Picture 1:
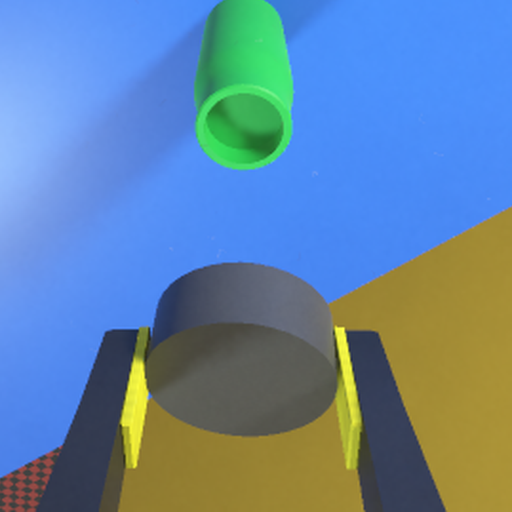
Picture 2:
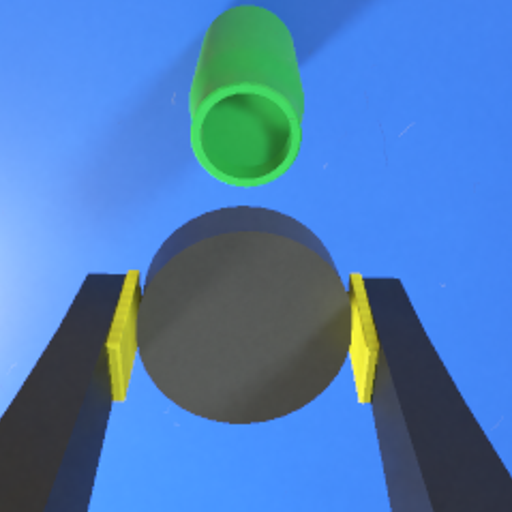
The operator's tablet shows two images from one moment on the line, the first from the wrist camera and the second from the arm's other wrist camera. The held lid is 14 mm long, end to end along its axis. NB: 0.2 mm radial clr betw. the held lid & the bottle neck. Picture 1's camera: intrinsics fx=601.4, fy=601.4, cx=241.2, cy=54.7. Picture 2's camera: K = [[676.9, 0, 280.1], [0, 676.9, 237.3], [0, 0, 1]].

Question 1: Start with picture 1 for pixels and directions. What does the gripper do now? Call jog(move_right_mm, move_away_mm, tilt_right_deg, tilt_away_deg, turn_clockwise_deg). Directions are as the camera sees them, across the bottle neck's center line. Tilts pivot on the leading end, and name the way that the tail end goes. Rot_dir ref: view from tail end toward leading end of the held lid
jog(0.0, 0.0, 3, -9, 0)
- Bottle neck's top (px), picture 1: (243, 129)
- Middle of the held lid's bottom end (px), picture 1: (243, 321)
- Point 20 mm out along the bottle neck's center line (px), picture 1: (243, 160)
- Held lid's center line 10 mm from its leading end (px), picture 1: (241, 365)
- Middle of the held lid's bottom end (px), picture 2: (242, 298)
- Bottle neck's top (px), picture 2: (246, 137)
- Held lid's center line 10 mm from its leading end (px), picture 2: (245, 322)
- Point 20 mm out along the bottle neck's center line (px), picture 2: (245, 163)
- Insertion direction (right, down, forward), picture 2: [-0.04, -0.49, 0.87]
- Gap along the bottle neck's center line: 8.6 cm
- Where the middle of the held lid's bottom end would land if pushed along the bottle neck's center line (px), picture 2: (246, 137)
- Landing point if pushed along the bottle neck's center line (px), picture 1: (243, 129)
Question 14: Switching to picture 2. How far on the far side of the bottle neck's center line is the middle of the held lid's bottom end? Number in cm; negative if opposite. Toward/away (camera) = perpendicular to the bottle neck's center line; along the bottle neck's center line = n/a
0.0
